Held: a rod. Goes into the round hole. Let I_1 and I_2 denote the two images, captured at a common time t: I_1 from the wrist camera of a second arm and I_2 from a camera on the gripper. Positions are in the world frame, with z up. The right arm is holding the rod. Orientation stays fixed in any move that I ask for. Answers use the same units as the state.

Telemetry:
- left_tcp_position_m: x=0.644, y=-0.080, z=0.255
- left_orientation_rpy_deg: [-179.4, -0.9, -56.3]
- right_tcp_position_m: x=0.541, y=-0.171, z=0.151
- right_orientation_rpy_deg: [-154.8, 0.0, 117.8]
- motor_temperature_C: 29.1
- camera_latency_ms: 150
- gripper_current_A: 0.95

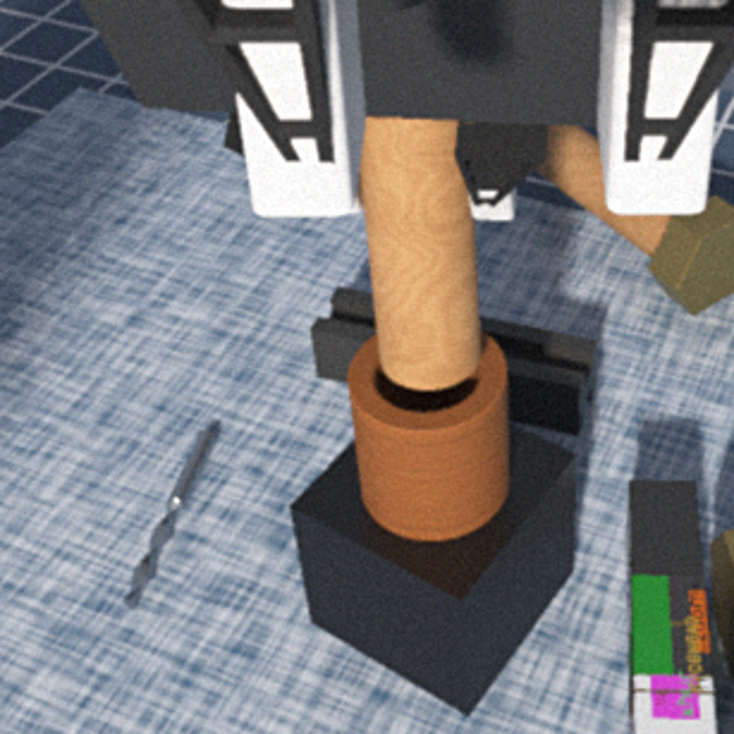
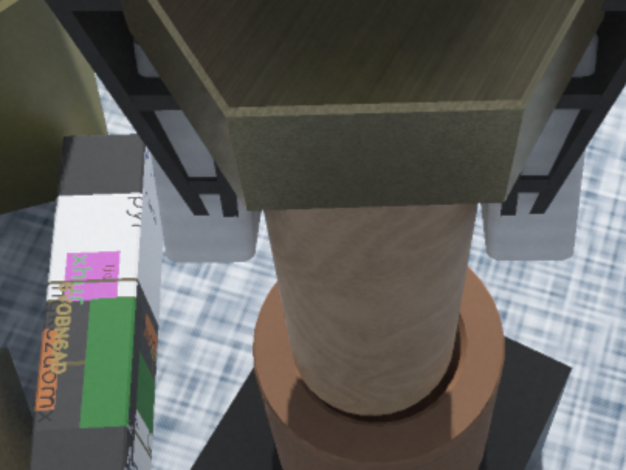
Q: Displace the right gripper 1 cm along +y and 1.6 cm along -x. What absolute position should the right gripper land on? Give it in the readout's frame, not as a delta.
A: x=0.525, y=-0.161, z=0.151
